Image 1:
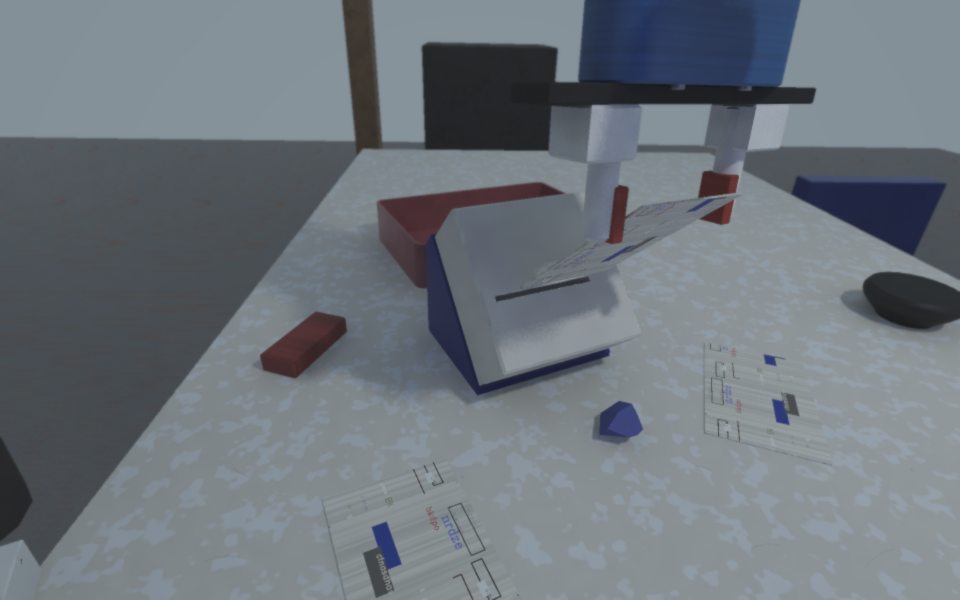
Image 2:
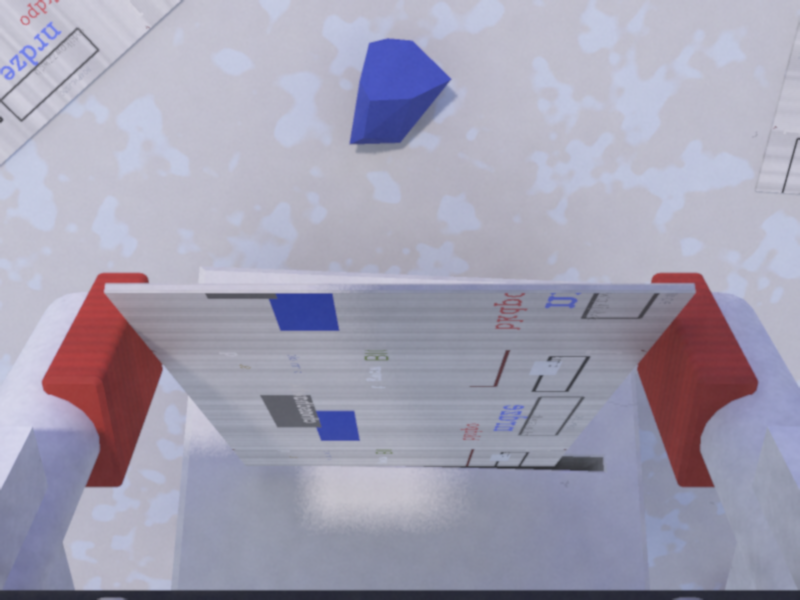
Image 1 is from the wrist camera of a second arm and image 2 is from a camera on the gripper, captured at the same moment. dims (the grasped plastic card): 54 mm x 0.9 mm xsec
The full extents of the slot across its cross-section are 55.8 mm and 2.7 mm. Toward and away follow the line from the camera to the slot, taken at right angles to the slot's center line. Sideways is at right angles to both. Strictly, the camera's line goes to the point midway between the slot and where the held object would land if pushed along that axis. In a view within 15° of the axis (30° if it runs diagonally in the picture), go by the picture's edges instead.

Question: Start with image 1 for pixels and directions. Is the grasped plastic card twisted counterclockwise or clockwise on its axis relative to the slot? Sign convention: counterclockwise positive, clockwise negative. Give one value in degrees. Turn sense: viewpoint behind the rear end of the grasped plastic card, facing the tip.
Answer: +1

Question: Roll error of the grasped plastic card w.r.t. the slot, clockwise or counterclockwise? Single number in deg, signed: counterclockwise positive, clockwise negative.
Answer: +1

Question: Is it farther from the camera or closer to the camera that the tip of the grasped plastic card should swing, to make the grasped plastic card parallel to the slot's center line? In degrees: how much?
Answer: farther, 4 degrees

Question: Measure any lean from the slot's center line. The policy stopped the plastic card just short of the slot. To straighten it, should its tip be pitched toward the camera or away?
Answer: Its tip should be pitched away from the camera.

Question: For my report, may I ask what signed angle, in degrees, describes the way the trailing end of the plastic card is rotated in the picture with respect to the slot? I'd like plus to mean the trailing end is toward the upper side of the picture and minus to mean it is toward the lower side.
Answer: -2°

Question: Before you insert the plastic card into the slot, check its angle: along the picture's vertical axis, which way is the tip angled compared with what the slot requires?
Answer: Up

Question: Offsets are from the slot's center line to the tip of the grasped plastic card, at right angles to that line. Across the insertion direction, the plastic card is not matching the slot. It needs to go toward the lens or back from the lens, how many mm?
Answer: Toward the lens, 10.0 mm.
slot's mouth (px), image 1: [544, 288]
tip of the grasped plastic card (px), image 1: [564, 278]
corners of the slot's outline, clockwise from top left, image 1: [494, 296], [588, 276], [590, 280], [496, 301]
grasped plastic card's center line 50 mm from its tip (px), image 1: [629, 239]
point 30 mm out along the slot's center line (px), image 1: [574, 267]
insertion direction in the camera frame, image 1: [-0.33, 0.29, 0.90]
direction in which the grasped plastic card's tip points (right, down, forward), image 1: [-0.40, 0.29, 0.87]
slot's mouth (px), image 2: [453, 459]
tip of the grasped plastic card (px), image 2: [400, 463]
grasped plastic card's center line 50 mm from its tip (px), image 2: [400, 389]
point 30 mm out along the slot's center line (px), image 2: [479, 425]
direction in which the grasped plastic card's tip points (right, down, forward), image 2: [0.00, 0.35, 0.94]
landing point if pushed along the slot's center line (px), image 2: [398, 467]
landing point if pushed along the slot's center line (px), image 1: [560, 281]
